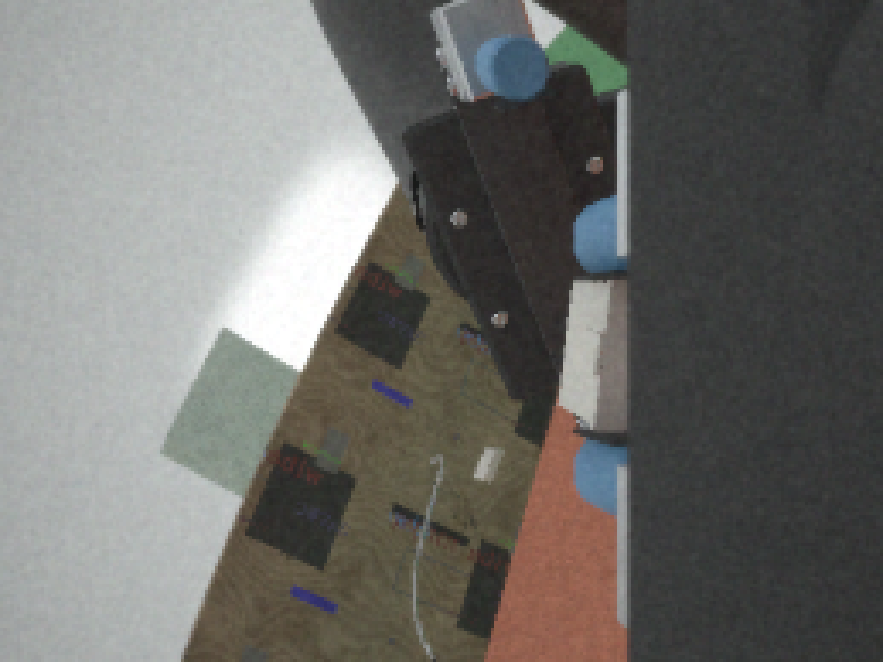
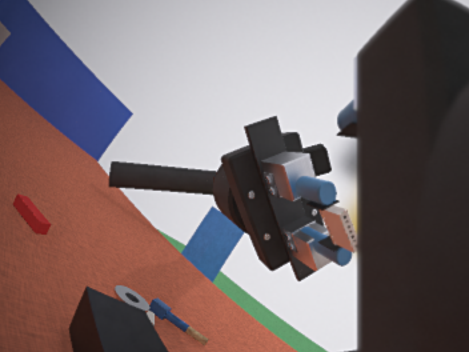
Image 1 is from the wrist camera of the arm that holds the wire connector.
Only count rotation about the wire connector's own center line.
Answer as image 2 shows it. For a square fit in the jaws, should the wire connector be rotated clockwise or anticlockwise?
Clockwise
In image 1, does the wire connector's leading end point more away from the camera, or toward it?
Away
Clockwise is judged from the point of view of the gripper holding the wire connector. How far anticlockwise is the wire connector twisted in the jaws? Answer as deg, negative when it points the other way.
-5.9
